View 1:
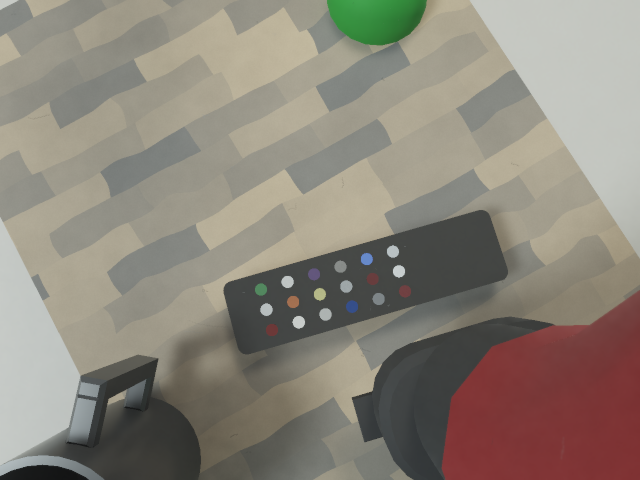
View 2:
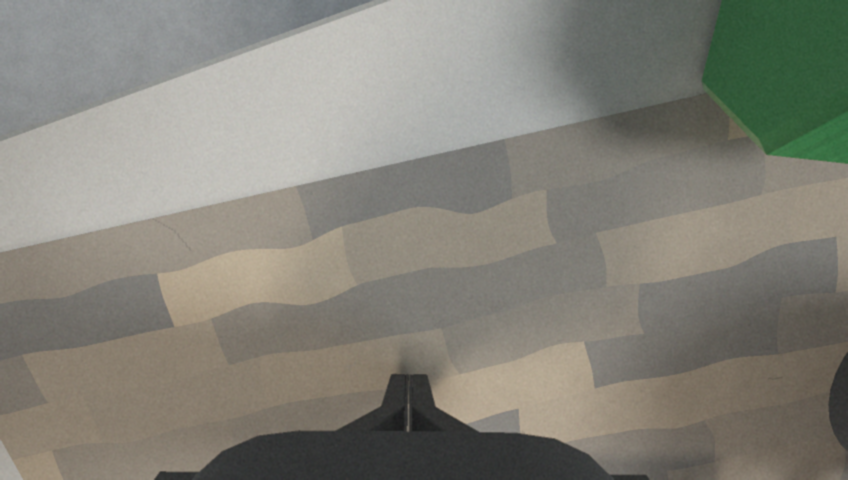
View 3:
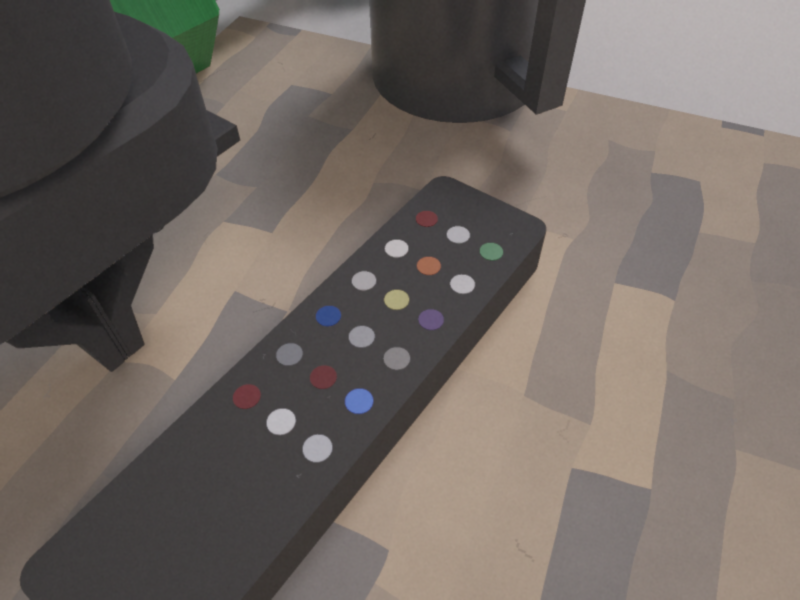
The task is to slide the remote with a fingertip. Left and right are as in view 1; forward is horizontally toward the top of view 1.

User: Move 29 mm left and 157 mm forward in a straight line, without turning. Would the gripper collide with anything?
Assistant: Yes.
